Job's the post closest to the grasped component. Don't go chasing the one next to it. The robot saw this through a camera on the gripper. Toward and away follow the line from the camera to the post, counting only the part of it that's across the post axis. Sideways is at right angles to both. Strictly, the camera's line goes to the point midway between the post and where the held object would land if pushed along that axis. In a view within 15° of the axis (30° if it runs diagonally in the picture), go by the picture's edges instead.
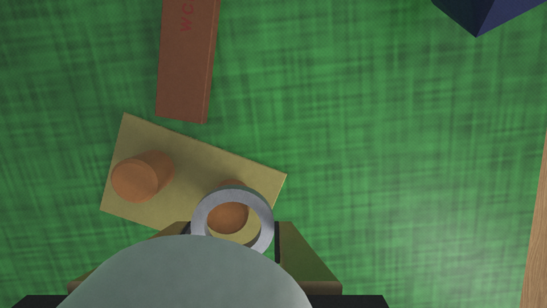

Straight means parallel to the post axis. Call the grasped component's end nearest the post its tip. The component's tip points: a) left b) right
a
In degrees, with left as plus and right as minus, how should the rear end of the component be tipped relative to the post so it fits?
+3°
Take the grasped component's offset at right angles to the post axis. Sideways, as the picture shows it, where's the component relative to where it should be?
Too far right
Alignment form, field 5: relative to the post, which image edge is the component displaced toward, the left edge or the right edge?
Right edge
